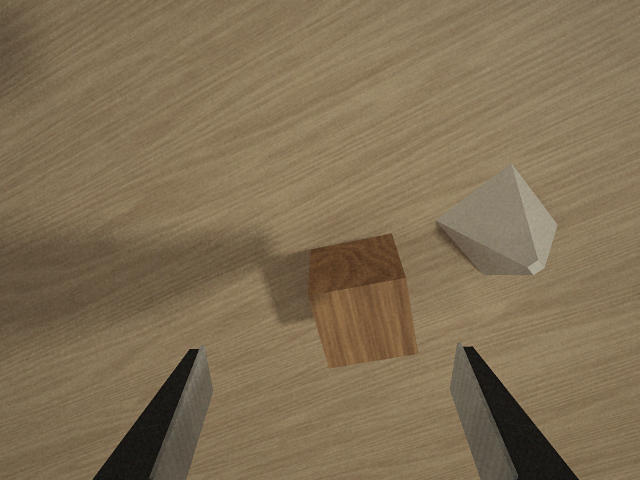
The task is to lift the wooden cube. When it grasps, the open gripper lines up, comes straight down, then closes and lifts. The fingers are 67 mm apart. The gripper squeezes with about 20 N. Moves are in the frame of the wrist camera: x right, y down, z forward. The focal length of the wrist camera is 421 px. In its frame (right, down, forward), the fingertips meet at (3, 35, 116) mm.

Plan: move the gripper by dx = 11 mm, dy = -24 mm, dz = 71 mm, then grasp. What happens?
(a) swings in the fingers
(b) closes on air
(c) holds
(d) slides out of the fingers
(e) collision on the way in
c

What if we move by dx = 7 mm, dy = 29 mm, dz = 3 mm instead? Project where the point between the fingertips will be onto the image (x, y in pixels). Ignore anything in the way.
(355, 467)

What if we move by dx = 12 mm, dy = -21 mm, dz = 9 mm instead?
(369, 288)

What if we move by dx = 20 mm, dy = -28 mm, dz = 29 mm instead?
(387, 260)

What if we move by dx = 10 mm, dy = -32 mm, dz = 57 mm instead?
(350, 248)

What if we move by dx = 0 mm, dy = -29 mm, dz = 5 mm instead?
(330, 262)

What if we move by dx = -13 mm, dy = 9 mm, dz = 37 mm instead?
(291, 362)

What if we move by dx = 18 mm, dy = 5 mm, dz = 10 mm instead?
(389, 375)
